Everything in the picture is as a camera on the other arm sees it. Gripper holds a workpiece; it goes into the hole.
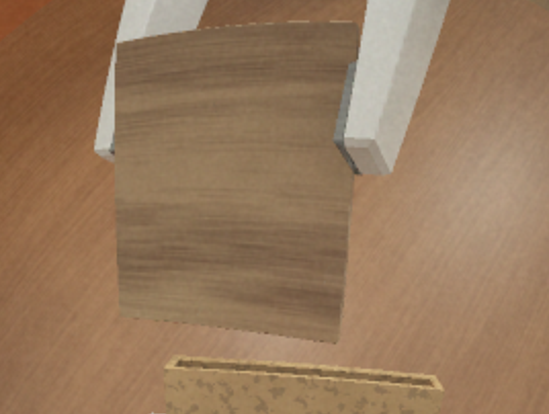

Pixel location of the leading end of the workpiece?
(223, 325)

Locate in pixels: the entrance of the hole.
(305, 370)

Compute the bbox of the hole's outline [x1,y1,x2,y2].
[172, 358, 435, 386]

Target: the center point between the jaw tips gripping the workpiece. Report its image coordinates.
(224, 157)

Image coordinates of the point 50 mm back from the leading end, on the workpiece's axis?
(227, 129)

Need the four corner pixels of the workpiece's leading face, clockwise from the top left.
(119, 317), (128, 312), (340, 339), (337, 344)

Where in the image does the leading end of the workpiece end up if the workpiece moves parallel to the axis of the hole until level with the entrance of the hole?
(223, 343)

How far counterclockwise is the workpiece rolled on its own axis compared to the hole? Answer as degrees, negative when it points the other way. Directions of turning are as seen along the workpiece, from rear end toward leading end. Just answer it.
-13

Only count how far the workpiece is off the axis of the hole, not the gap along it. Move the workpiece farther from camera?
No

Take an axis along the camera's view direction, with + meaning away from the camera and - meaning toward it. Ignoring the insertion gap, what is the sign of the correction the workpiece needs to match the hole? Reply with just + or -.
-

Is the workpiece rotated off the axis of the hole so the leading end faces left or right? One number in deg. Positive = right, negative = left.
0

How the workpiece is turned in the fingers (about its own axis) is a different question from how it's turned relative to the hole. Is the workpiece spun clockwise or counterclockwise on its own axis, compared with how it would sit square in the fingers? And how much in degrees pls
counterclockwise, 12°

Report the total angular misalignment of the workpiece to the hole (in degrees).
0°
